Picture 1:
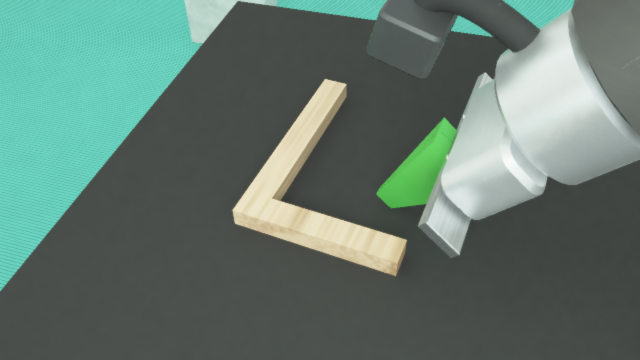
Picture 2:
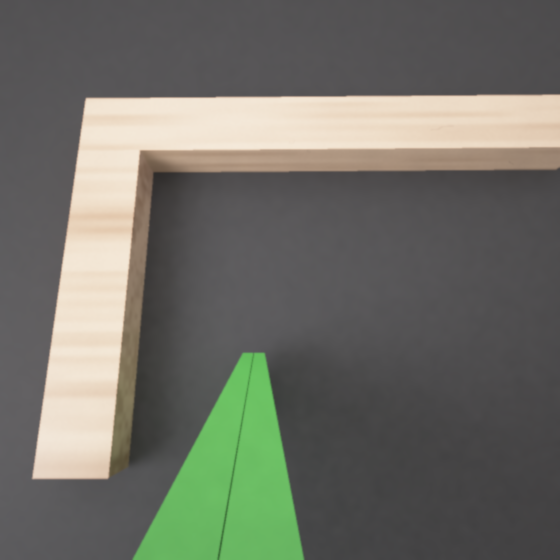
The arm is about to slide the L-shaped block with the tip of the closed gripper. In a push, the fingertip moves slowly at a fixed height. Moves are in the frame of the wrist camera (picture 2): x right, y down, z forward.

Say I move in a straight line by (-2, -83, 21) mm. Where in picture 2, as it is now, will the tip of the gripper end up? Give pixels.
(254, 86)

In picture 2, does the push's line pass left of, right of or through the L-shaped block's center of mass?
Through it

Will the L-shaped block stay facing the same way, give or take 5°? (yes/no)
yes
